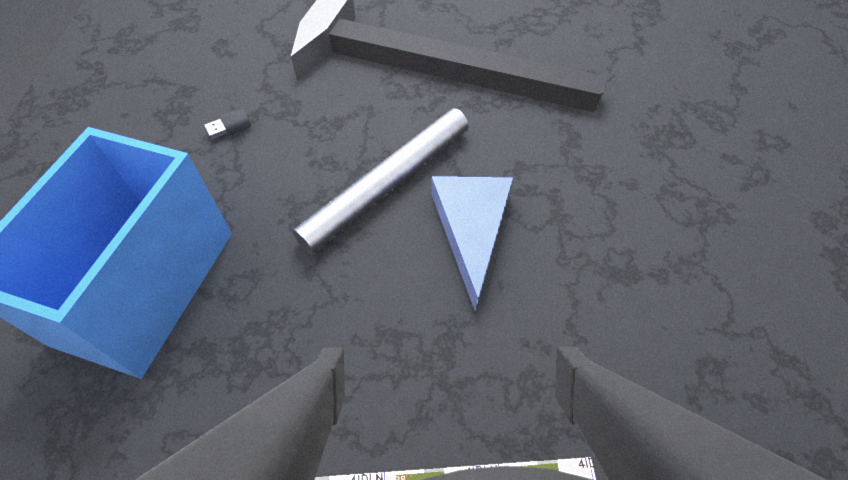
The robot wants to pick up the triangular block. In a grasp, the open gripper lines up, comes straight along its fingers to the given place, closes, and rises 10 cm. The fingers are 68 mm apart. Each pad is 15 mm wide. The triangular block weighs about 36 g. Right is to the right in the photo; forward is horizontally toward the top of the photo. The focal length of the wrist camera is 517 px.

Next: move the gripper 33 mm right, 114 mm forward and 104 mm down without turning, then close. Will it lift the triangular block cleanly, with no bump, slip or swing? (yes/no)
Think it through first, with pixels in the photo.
Open fingertips: [434, 246] and [545, 246]
Their height above the table: 8 mm
Way in: clear.
The fingers overlap it by 20 mm from their tips.
Width at the pads: 26 mm
Once gripped, the pads press on it about 15° from head-on.
Weight: about 36 g
Center of mass: [472, 221]
The pads can hold that.
Answer: yes

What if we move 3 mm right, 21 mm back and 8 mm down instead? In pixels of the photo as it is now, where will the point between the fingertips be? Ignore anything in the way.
[460, 447]

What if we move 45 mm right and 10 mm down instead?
[580, 383]
